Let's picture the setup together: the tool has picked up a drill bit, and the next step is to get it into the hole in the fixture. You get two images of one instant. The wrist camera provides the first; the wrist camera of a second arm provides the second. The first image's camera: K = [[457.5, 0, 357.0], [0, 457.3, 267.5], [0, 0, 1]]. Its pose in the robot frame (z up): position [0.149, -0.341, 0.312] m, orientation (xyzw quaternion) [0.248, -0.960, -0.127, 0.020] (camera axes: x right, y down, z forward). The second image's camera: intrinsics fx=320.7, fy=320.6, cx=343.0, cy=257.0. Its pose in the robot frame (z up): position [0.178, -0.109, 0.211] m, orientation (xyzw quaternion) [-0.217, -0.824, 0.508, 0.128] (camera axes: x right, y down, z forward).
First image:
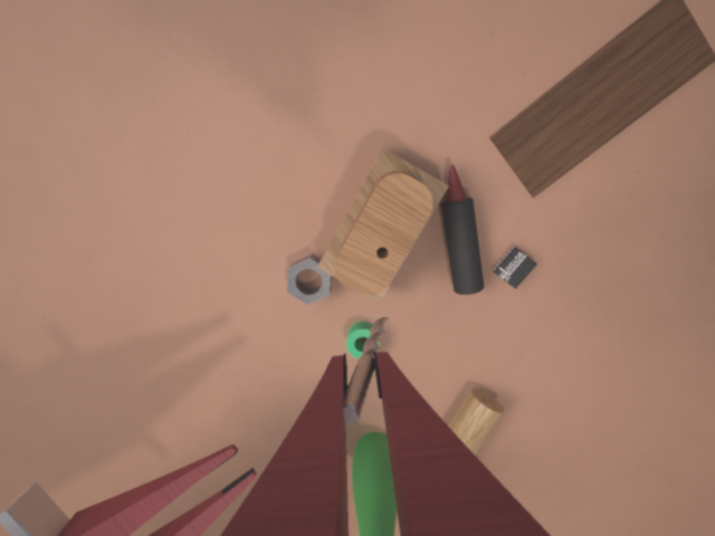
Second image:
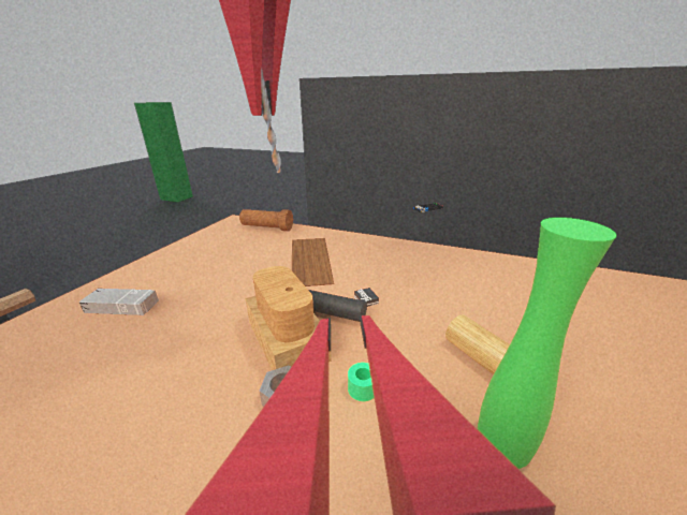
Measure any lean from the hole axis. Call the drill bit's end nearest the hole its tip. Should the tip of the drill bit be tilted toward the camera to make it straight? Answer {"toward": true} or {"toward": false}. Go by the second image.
{"toward": true}
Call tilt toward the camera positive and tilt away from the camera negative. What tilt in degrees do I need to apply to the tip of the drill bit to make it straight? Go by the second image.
+6°
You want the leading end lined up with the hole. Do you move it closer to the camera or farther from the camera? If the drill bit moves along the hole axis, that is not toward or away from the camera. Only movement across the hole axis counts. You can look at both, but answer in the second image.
farther
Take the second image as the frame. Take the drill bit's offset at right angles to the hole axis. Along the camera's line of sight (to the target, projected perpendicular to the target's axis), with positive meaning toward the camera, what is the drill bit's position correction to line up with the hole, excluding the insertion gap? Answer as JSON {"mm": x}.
{"mm": -4.3}
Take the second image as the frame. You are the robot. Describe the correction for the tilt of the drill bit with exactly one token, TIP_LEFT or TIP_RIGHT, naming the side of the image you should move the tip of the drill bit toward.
TIP_LEFT
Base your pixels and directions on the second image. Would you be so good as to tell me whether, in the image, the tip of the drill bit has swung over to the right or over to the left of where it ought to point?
It has swung 6° over to the right.
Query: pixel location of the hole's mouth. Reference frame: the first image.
(382, 252)
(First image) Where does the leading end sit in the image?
(381, 320)
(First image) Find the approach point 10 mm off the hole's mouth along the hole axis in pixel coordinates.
(383, 257)
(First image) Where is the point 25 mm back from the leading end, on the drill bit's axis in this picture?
(370, 352)
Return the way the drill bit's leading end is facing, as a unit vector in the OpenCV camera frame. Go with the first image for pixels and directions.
[0.18, -0.24, 0.95]
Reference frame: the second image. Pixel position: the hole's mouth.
(289, 289)
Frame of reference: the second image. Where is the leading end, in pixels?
(278, 171)
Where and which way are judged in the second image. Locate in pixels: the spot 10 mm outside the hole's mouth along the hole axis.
(288, 277)
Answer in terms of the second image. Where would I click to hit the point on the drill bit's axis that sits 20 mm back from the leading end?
(271, 136)
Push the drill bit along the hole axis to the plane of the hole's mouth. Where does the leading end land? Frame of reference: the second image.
(290, 292)
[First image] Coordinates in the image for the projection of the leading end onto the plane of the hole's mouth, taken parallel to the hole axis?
(377, 259)
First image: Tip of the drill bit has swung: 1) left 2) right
2
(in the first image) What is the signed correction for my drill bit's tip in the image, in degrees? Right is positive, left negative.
-9°
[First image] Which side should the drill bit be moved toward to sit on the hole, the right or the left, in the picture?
right
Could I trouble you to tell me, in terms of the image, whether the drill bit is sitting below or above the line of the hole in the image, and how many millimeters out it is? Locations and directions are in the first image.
Below, 3.6 mm
